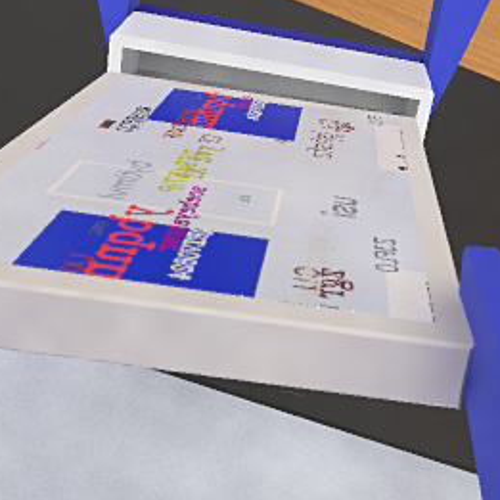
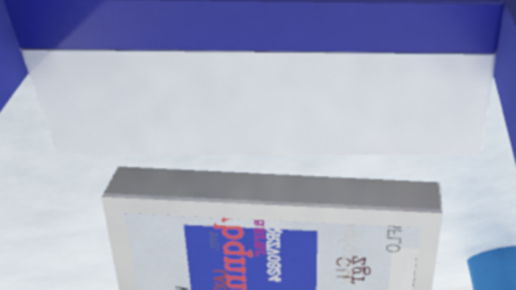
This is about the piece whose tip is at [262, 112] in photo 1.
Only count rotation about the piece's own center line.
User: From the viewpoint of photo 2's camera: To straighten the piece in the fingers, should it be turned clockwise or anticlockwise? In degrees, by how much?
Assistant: 5.9° clockwise
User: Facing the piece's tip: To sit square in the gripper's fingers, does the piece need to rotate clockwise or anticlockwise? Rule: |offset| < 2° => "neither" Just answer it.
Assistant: Clockwise
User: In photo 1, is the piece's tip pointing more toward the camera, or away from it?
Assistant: Away
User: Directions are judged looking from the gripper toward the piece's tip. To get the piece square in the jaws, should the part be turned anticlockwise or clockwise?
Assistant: Anticlockwise
